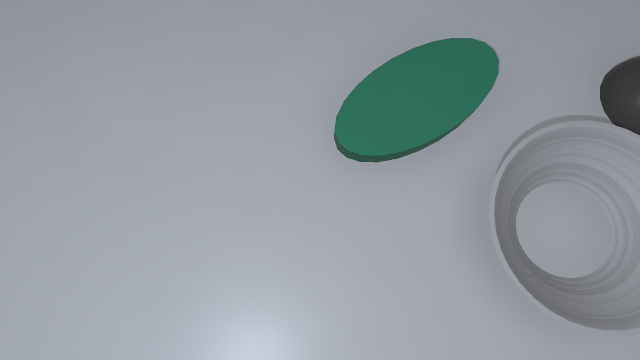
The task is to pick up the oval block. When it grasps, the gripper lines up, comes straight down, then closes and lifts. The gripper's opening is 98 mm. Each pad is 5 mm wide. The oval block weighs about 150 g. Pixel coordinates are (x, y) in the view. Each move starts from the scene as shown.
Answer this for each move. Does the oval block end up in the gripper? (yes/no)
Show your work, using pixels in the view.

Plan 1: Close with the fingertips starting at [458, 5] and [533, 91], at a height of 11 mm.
Way in: clear.
Between the pads: nothing. They close 5 mm to the side of it.
Answer: no

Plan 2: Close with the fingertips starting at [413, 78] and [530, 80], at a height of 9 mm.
Way in: a finger hits the oval block at [415, 70].
Answer: no

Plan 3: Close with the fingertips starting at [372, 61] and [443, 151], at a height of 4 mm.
Way in: clear.
The fingers overlap it by 15 mm from their tips.
Width at the pads: 74 mm
Once gripped, the pads press on it head-on.
Weight: about 150 g
Center of mass: [415, 99], 7 mm horizontally from the middle of where it's gripped
The pads can hold that.
Answer: yes

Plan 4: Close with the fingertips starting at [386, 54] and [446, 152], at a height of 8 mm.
Way in: clear.
The fingers overlap it by 11 mm from their tips.
Width at the pads: 74 mm
Once gripped, the pads press on it head-on.
Weight: about 150 g
Center of mass: [415, 99], 1 mm horizontally from the middle of where it's gripped
The pads can hold that.
Answer: yes

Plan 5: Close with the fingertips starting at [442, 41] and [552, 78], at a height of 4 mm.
Way in: clear.
The fingers overlap it by 16 mm from their tips.
They only catch its edge, so the first finger pushes it aside.
Answer: no

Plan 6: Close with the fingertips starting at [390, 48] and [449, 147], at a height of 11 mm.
Way in: clear.
The fingers overlap it by 8 mm from their tips.
Width at the pads: 74 mm
Once gripped, the pads press on it head-on.
Weight: about 150 g
Center of mass: [415, 99], 4 mm horizontally from the middle of where it's gripped
The pads can hold that.
Answer: yes

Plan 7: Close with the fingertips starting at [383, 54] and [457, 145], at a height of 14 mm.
Way in: clear.
The fingers overlap it by 5 mm from their tips.
Width at the pads: 74 mm
Once gripped, the pads press on it head-on.
Weight: about 150 g
Center of mass: [415, 99], 4 mm horizontally from the middle of where it's gripped
The pads can hold that.
Answer: yes

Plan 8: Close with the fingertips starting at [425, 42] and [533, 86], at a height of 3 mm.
Way in: clear.
The fingers overlap it by 16 mm from their tips.
They meet a corner or a slope.
That's too steep for friction to hold.
Answer: no
